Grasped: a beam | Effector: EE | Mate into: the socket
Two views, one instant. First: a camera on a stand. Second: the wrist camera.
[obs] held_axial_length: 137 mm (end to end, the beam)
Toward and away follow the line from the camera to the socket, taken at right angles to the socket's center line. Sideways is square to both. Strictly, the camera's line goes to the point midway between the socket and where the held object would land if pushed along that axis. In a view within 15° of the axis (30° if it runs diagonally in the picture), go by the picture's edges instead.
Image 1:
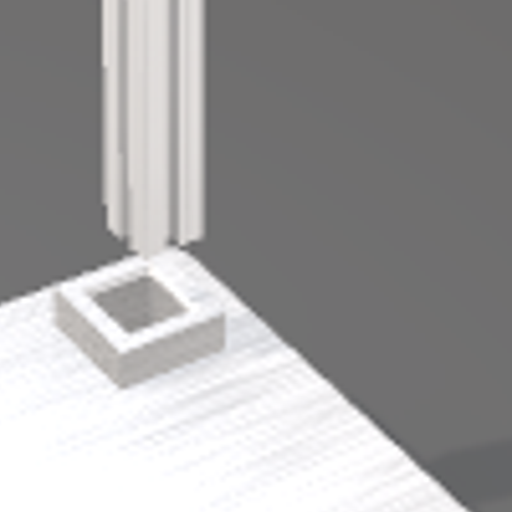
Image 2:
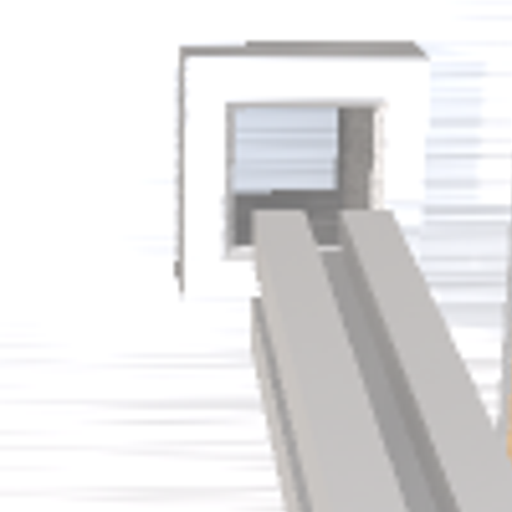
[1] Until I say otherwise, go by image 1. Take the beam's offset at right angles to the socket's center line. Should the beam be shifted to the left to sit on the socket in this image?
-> Yes
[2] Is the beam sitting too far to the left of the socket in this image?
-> No
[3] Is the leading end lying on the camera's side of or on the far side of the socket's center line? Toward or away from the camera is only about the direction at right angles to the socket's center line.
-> Camera's side
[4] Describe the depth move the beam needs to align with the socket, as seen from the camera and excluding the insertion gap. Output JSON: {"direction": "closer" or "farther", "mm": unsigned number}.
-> {"direction": "farther", "mm": 3.5}
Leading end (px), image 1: (153, 231)
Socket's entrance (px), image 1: (140, 298)
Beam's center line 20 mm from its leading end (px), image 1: (152, 120)
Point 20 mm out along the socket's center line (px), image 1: (144, 190)
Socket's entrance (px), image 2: (304, 180)
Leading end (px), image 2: (320, 278)
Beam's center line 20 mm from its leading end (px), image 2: (346, 357)
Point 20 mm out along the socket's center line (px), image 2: (340, 244)
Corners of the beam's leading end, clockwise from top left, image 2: (253, 211), (392, 211), (385, 345), (250, 345)
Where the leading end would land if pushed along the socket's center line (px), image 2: (294, 228)
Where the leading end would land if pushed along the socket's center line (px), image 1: (150, 313)
